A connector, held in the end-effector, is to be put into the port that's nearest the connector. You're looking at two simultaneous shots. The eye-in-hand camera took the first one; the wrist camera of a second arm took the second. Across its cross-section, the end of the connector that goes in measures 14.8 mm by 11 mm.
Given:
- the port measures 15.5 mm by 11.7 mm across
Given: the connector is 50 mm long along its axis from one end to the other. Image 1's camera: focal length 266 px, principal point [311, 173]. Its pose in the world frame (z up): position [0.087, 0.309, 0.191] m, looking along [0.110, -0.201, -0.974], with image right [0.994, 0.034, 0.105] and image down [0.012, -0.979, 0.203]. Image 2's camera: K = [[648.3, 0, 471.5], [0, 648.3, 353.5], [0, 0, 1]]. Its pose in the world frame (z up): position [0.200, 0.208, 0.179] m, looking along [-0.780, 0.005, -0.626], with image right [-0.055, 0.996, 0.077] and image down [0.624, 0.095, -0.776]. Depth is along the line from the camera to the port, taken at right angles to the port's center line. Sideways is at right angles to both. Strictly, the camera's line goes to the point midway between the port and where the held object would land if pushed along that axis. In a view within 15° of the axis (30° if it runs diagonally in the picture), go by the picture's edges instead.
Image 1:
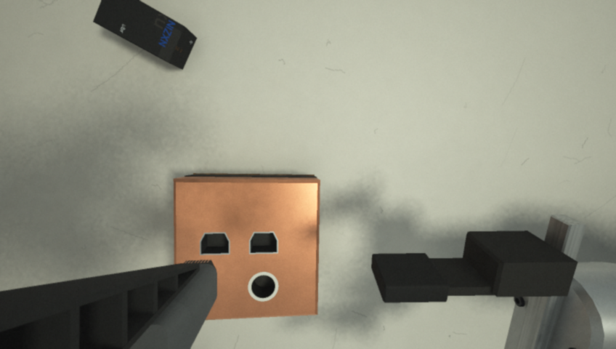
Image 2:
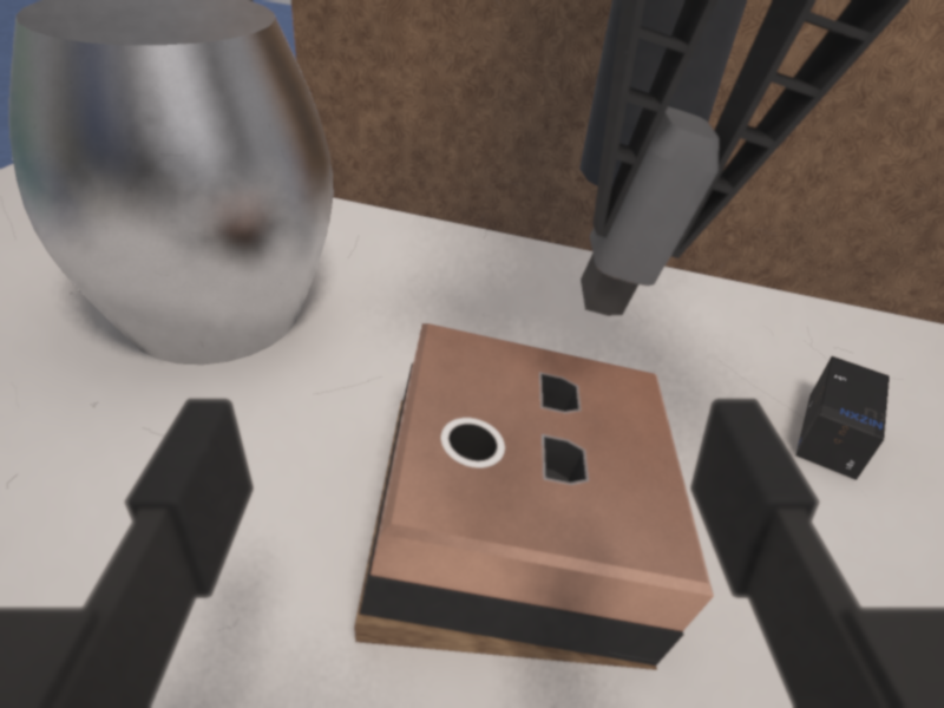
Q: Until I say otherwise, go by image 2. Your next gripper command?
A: Swing the connector's back end 3° left, pivoting on its tip. Move the connector 2.7 mm farther from the camera. Then guide it straight in.
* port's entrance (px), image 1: [214, 243]
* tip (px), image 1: [198, 272]
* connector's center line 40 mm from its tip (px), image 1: [155, 324]
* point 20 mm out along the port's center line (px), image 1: [204, 256]
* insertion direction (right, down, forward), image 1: [-0.11, -0.05, 0.99]
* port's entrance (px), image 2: [559, 393]
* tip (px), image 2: [601, 299]
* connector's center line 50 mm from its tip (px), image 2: [689, 123]
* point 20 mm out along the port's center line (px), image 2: [581, 345]
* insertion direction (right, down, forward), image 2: [-0.23, 0.75, 0.62]
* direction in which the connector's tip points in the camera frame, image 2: [-0.28, 0.74, 0.61]
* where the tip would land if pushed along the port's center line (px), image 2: [557, 398]
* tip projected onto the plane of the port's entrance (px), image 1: [219, 244]

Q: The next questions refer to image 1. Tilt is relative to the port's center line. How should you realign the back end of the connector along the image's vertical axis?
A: Tilt it down

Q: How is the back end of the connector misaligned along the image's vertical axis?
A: Tilted up

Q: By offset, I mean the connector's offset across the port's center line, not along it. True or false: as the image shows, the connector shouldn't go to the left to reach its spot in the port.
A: False

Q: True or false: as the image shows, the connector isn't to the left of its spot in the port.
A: True
